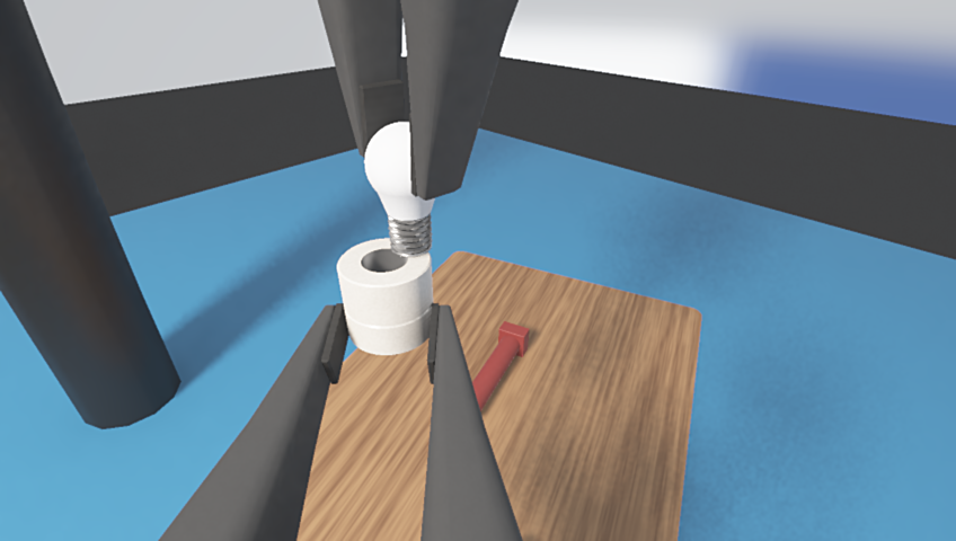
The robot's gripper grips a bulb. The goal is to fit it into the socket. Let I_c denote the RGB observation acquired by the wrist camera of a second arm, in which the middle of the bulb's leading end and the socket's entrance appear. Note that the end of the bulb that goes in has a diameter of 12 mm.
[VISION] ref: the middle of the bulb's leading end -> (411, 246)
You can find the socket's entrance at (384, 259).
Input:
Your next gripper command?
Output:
Tilt the bulb's rear end 3 degrees farther from the camera, pivoting on its lower end. Move the bulb 7.8 mm left and 4.8 mm closer to the camera. Then guide it straight in.
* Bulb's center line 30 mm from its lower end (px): (404, 144)
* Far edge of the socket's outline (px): (384, 248)
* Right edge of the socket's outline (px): (408, 257)
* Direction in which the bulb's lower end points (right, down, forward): [-0.02, 0.81, 0.58]

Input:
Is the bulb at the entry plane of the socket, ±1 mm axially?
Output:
Yes
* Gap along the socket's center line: 0.6 mm
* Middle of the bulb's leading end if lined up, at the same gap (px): (384, 258)
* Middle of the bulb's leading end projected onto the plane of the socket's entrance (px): (411, 248)
